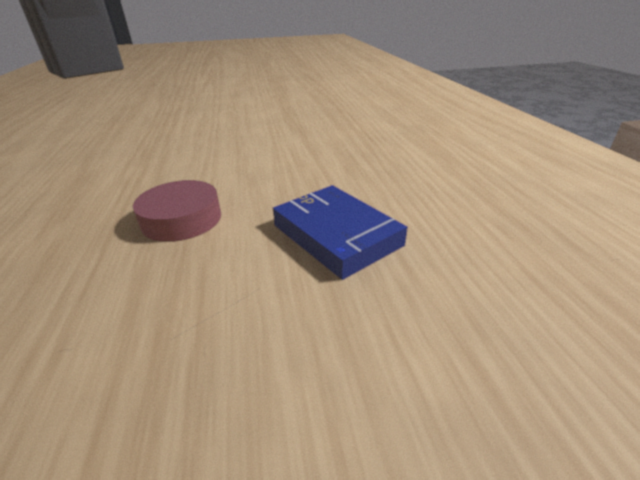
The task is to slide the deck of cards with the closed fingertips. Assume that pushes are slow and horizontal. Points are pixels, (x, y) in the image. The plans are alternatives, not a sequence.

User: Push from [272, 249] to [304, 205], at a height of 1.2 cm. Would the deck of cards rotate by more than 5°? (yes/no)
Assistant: yes

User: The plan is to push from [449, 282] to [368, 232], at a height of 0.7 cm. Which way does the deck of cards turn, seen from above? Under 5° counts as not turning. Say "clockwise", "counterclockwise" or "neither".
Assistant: counterclockwise

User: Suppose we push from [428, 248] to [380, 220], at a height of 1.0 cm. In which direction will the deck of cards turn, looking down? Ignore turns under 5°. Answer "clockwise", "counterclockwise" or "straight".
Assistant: counterclockwise

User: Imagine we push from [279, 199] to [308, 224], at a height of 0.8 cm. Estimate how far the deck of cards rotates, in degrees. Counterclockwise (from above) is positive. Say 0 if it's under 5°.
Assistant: 15

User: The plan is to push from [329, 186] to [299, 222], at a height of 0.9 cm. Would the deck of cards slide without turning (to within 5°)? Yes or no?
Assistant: No
